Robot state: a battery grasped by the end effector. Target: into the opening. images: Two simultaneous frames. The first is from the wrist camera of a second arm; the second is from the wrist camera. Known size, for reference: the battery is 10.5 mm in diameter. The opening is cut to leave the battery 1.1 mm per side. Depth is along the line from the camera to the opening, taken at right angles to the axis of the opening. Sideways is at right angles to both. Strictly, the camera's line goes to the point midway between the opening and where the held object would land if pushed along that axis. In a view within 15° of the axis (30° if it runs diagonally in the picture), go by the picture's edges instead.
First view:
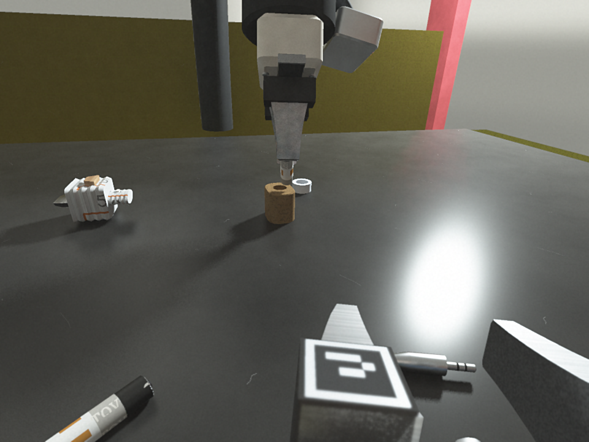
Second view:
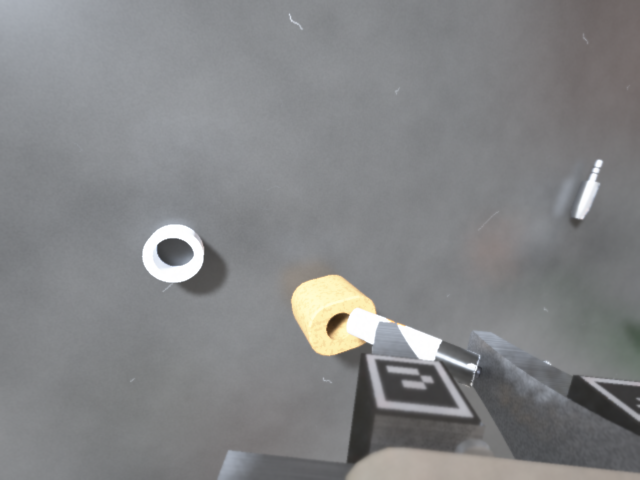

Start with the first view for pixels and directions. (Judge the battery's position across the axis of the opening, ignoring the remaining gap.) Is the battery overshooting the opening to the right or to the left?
right
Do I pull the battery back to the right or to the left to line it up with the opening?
left
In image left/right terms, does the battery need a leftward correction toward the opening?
Yes
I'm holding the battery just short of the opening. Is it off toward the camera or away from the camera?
It's off toward the camera.
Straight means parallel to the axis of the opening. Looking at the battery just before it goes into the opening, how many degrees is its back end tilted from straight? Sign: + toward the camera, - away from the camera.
+35°
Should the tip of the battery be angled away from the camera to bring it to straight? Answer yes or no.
no
